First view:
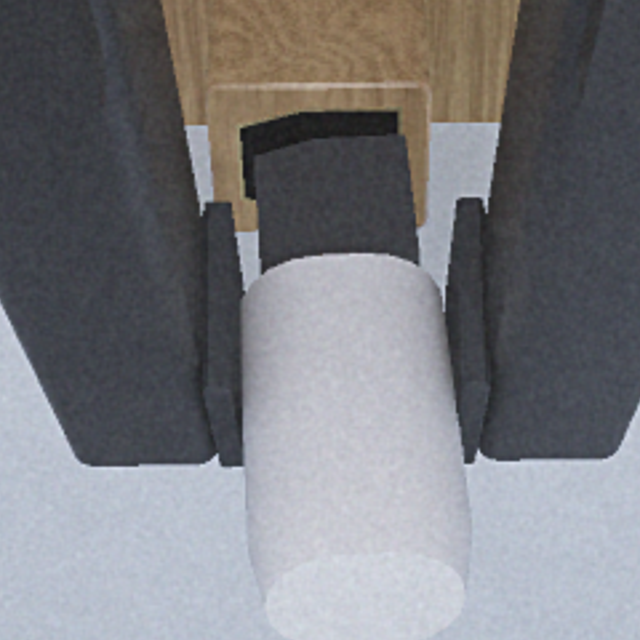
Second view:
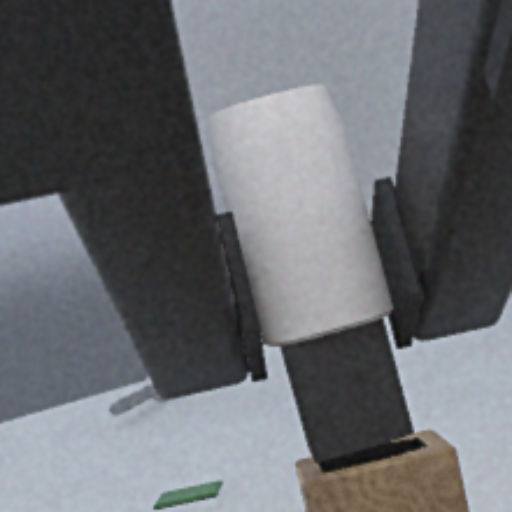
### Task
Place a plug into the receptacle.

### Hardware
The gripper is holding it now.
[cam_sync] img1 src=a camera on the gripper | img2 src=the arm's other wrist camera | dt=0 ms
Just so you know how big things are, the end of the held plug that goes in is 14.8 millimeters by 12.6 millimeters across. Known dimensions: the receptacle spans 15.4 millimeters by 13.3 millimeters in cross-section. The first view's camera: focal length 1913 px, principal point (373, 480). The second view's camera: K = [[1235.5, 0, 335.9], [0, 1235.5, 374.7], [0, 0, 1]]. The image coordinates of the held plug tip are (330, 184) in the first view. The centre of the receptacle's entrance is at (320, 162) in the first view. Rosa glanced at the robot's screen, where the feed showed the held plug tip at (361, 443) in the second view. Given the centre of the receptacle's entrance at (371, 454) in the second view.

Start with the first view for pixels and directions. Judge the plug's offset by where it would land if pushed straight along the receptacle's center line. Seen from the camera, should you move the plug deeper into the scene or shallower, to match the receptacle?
Shallower

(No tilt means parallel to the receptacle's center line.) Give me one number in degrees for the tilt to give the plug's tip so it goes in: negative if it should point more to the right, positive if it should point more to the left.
-3°

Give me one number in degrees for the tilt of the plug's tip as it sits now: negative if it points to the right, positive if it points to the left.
+3°

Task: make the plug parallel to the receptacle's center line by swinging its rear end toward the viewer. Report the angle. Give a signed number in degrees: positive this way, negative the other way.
0

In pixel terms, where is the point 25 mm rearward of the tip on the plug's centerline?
(346, 373)

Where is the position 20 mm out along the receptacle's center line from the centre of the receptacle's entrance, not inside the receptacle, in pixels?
(320, 310)

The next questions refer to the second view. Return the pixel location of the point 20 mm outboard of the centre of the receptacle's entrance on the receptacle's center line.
(341, 318)

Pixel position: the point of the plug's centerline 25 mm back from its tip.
(315, 276)

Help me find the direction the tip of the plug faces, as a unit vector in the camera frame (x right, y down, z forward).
[0.26, 0.96, 0.11]

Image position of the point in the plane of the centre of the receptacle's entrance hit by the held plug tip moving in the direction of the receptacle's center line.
(363, 454)

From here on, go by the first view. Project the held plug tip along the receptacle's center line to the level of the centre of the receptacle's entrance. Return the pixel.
(330, 173)

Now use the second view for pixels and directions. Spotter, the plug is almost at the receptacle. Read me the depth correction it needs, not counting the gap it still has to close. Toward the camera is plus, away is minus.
+1.4 mm
